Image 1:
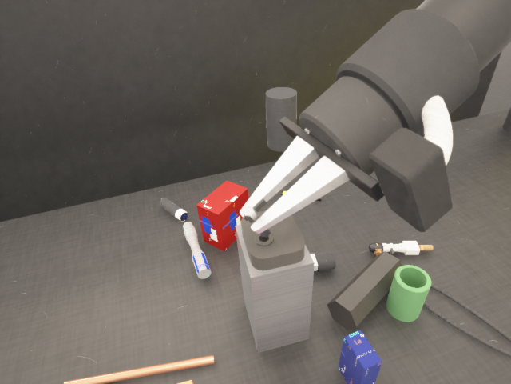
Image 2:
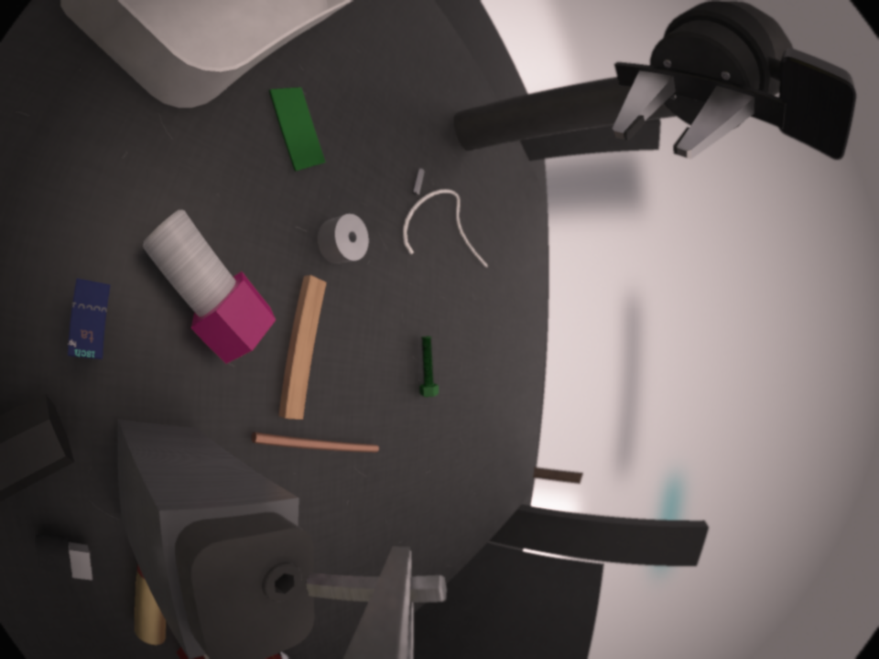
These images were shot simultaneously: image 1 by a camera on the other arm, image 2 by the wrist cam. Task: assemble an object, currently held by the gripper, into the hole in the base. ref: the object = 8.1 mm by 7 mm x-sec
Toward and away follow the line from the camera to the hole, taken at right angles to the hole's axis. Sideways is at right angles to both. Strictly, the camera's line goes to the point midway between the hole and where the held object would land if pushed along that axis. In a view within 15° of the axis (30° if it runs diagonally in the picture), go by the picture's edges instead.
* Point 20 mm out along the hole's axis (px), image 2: [329, 616]
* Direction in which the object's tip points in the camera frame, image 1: [0.33, 0.48, 0.81]

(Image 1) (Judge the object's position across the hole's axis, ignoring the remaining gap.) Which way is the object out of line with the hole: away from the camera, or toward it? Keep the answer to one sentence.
It is out of line toward the camera.

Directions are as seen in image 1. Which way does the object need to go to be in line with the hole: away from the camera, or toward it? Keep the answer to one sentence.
It needs to go away from the camera.
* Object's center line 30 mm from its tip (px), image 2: [416, 589]
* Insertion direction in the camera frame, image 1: [0.05, 0.79, 0.61]
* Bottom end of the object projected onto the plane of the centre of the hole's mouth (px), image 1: [266, 245]

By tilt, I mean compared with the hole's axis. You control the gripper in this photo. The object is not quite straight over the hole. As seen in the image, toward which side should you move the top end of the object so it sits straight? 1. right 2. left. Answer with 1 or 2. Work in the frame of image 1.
1
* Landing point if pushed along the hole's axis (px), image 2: [284, 564]
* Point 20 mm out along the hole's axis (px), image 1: [263, 218]
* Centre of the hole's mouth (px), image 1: [264, 238]
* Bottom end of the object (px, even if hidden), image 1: [266, 232]
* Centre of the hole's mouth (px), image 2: [284, 583]
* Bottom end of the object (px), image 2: [311, 584]

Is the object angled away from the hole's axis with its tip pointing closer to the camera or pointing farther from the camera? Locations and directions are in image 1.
Farther

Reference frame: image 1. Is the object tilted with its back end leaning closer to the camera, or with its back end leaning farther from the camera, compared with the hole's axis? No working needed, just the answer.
Closer
